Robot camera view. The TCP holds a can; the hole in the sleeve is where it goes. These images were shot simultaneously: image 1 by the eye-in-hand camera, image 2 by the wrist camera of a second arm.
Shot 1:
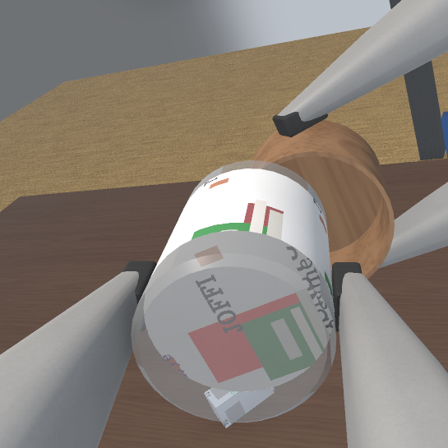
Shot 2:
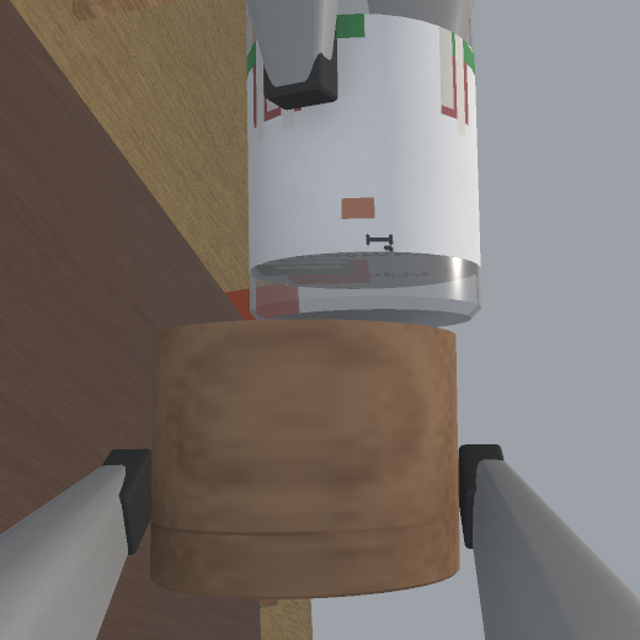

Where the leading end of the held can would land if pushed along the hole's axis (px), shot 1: (257, 219)
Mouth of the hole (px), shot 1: (314, 228)
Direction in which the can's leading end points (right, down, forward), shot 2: [0.02, 1.00, -0.07]
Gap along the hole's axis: 4.9 mm
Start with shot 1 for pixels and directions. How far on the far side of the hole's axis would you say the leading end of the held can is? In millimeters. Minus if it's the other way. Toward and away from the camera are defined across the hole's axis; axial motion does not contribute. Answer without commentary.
-0.6
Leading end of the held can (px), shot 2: (366, 321)
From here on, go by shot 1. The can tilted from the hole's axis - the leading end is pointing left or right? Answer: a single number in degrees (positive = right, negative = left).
-1.4
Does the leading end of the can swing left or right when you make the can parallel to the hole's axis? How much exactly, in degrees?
Right, 1.4 degrees
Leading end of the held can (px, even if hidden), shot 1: (256, 225)
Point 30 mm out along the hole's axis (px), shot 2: (307, 172)
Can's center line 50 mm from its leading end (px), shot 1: (240, 312)
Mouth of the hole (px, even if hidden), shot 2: (307, 338)
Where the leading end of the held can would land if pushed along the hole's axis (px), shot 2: (367, 346)
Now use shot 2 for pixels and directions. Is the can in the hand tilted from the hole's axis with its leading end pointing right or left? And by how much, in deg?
Right, 0.7 degrees
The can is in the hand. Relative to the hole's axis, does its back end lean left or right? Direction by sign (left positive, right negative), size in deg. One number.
0.7
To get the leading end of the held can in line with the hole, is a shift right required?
No
